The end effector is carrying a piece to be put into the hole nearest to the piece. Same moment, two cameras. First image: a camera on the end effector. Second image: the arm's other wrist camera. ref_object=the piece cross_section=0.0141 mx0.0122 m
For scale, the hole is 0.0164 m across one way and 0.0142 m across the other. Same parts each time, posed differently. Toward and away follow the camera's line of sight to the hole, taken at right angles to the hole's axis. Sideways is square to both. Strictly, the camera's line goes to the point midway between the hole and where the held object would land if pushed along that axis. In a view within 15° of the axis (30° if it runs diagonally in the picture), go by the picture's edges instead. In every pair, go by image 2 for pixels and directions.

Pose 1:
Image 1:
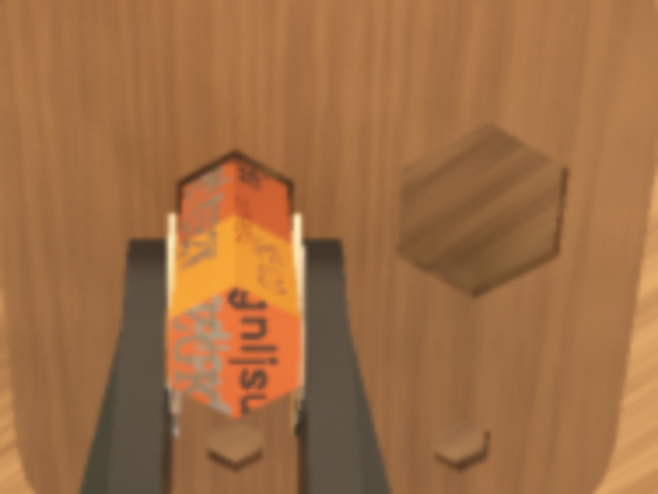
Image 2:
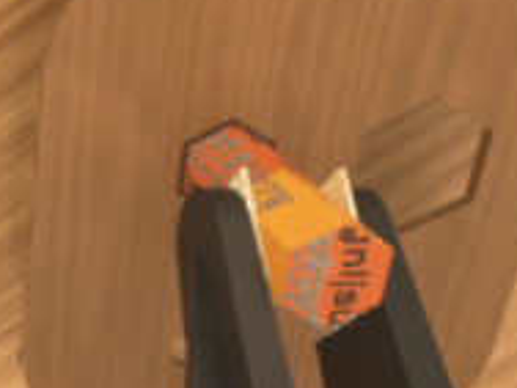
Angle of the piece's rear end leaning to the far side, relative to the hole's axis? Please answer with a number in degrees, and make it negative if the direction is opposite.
0

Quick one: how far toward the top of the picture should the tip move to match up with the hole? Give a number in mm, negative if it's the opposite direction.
0.0

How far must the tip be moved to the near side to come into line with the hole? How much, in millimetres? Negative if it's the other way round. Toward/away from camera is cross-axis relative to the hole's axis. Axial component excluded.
0.0
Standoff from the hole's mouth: 0.2 mm

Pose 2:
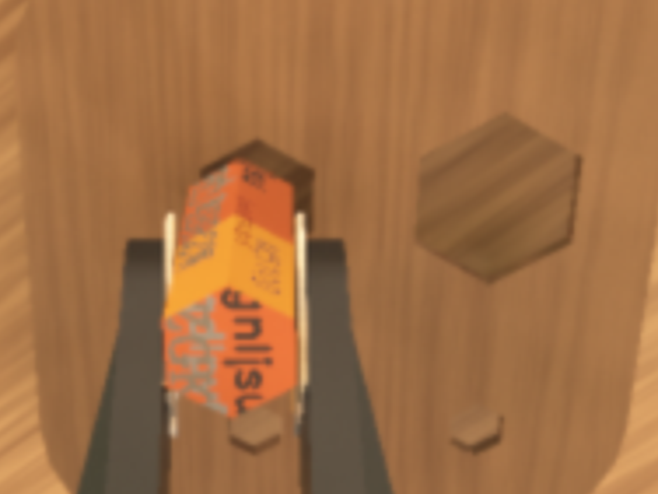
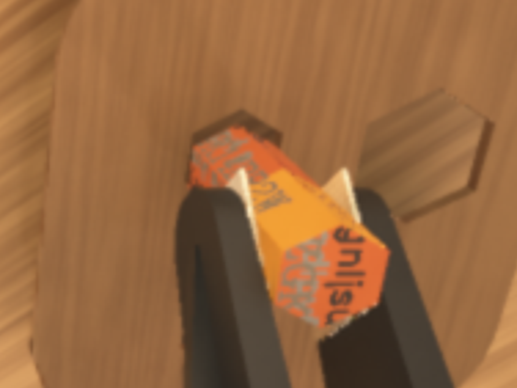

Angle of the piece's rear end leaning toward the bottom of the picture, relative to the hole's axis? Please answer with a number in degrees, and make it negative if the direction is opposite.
0

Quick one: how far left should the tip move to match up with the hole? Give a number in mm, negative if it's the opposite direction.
-1.8

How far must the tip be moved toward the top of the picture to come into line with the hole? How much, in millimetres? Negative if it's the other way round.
0.1
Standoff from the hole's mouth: 4.0 mm

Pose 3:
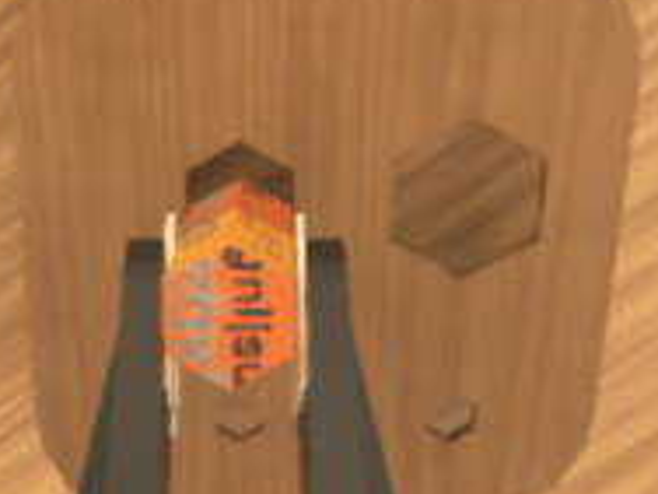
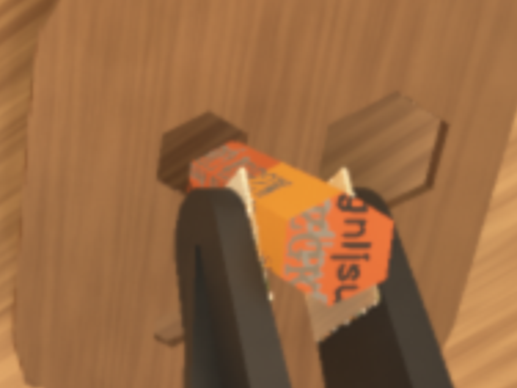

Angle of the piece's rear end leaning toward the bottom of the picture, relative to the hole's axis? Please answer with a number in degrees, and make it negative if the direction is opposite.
-10

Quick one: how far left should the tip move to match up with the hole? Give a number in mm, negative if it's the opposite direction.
0.1

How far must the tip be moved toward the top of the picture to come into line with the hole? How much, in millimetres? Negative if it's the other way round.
0.0
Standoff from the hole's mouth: 12.1 mm

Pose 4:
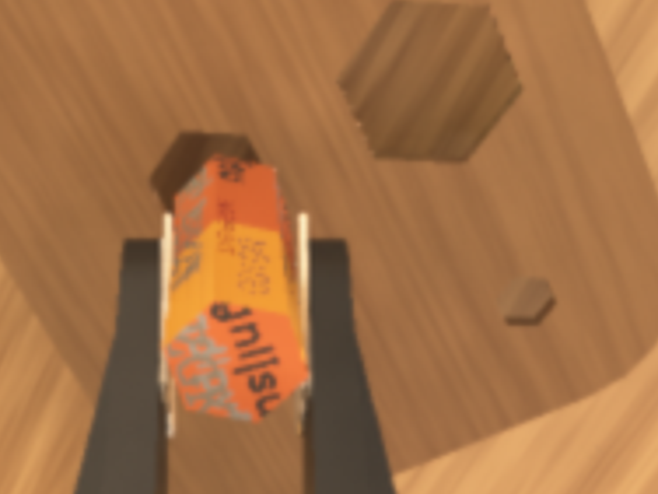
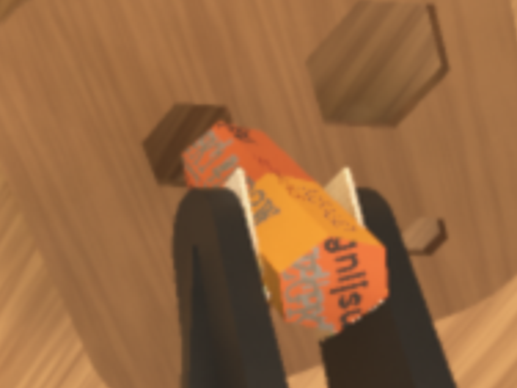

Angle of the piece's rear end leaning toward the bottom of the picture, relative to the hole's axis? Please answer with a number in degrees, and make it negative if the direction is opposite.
2

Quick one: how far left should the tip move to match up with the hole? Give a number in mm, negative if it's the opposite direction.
2.8

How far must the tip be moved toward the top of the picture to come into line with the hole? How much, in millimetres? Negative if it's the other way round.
0.1
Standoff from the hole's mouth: 6.8 mm

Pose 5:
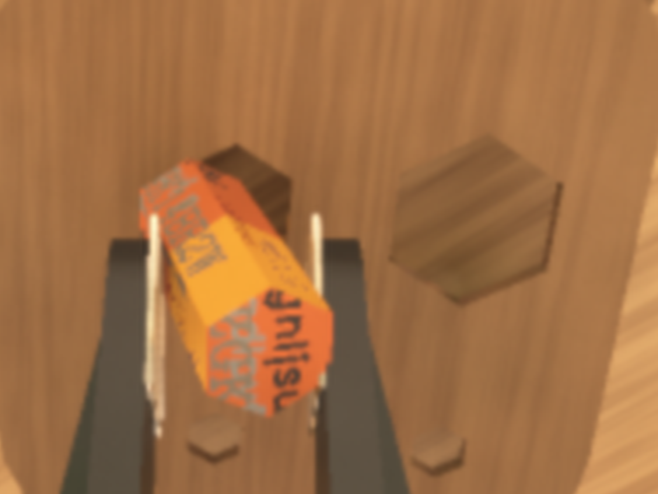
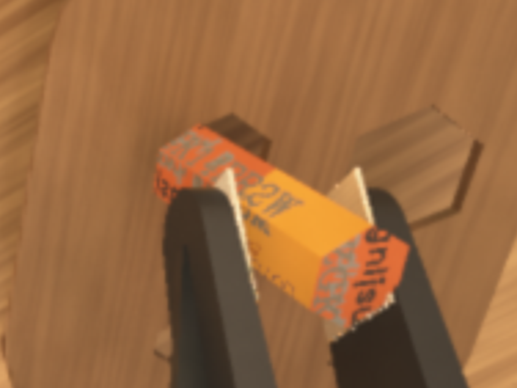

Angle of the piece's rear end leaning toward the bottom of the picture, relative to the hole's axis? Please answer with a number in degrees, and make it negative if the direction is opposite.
1

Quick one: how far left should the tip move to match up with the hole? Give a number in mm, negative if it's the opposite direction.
-5.0

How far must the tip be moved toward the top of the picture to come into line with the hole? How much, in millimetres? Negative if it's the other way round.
0.0
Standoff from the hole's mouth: 1.7 mm
